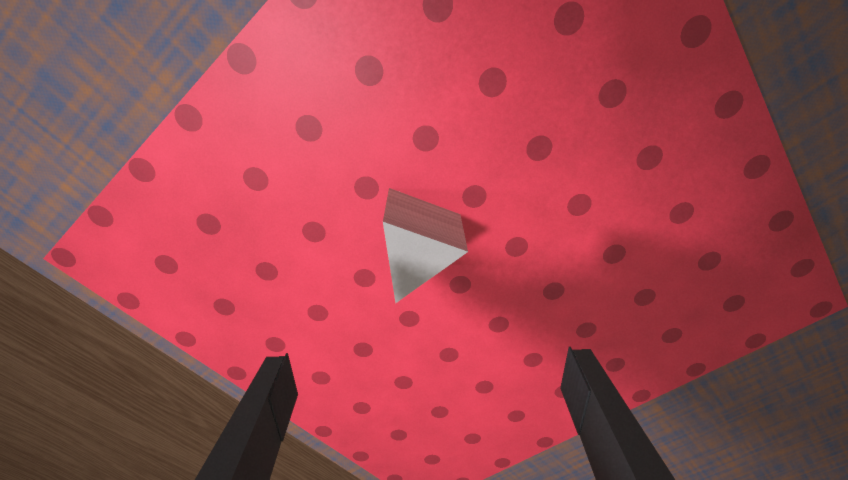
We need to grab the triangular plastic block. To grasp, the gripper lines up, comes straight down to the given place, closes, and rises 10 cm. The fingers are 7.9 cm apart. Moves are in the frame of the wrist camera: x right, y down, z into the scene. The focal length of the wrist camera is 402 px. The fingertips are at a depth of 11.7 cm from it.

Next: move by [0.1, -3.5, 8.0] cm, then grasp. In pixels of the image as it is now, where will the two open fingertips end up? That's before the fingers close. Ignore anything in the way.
[348, 248] and [509, 244]

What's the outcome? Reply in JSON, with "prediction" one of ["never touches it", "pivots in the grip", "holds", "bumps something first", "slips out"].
{"prediction": "holds"}

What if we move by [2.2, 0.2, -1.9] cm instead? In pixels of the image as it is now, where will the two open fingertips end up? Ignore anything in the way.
[358, 408] and [680, 401]

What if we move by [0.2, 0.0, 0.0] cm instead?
[301, 374] and [572, 367]
